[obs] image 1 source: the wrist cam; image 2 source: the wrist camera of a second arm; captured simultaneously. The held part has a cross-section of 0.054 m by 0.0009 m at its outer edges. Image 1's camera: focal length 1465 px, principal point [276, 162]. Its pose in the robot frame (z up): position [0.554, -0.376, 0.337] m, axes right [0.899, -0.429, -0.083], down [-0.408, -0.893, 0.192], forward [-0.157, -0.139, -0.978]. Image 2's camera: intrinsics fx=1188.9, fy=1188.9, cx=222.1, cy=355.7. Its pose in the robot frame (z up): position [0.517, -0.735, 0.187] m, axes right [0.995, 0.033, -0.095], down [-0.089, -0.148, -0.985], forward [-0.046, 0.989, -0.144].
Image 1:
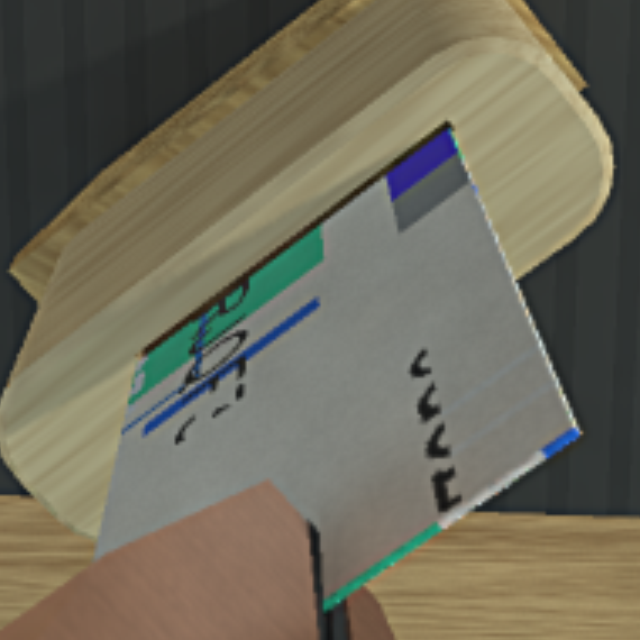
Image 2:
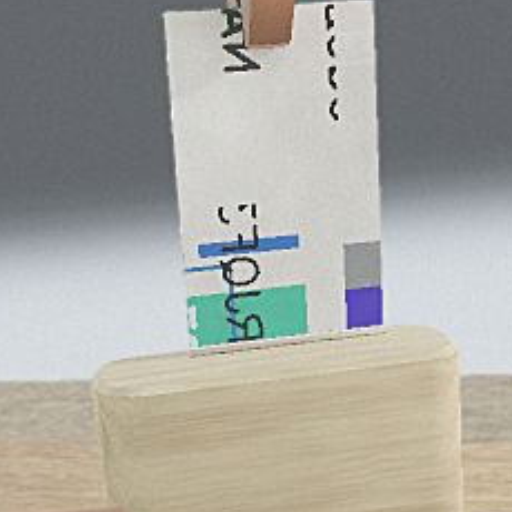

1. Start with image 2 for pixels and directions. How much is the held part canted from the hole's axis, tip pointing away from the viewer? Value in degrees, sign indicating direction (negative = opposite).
-0.2
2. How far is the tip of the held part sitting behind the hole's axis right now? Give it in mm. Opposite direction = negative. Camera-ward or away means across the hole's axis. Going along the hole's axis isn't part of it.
0.1
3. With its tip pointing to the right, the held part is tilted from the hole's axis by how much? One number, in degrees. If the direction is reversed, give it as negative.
-0.1
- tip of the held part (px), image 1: [290, 250]
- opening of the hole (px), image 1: [291, 244]
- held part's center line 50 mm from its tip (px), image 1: [294, 418]
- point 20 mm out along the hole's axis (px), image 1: [292, 300]
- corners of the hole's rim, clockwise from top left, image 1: [137, 352], [443, 122], [451, 131], [145, 361]
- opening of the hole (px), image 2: [288, 344]
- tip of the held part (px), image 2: [287, 336]
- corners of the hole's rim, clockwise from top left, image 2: [190, 355], [381, 332], [383, 333], [192, 357]
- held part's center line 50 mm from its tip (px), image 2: [277, 150]
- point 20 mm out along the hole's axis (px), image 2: [284, 272]
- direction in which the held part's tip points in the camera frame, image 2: [0.07, 0.96, 0.27]
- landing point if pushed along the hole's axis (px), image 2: [288, 344]
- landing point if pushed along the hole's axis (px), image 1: [290, 244]
